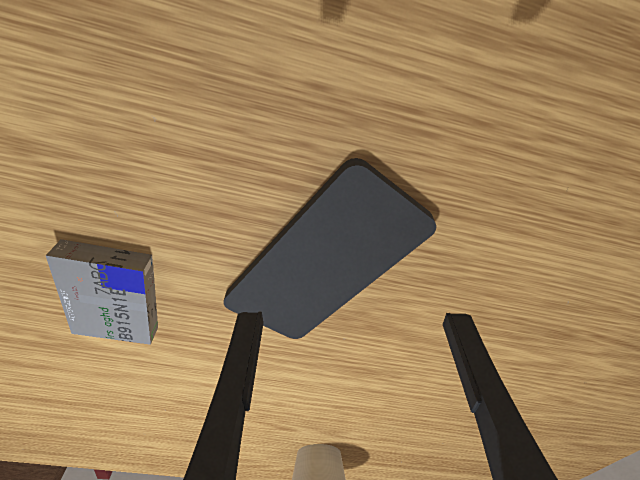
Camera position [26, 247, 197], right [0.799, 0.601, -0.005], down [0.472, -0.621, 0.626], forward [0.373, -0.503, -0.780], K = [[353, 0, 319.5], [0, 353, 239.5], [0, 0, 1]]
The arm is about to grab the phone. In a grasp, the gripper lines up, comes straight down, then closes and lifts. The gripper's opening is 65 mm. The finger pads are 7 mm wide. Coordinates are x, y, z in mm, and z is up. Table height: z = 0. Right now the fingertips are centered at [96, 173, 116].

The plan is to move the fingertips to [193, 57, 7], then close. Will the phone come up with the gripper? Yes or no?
No
